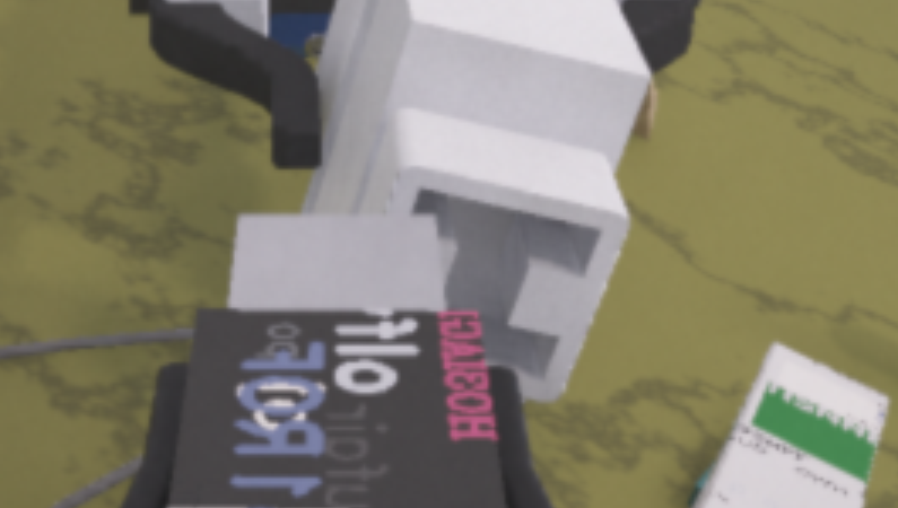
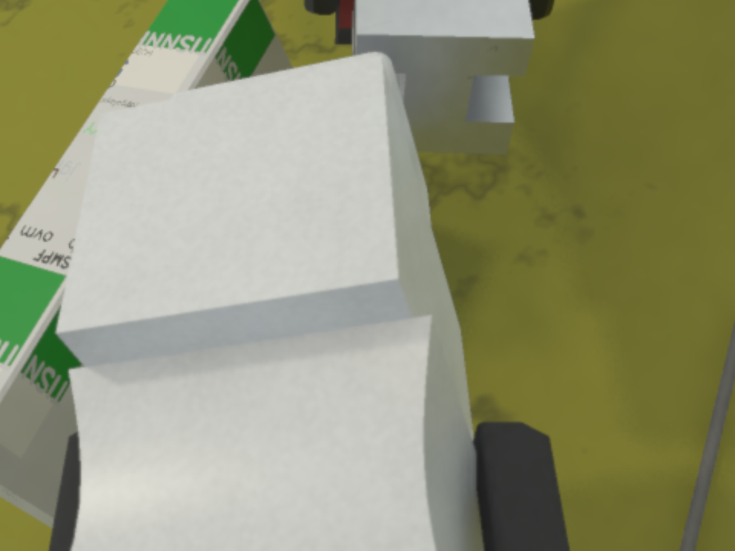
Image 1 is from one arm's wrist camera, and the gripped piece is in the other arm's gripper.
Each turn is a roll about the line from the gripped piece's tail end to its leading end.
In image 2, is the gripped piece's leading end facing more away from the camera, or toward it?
away

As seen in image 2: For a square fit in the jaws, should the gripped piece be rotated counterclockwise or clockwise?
clockwise

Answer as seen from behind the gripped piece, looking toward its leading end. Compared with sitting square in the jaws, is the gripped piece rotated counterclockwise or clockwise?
counterclockwise
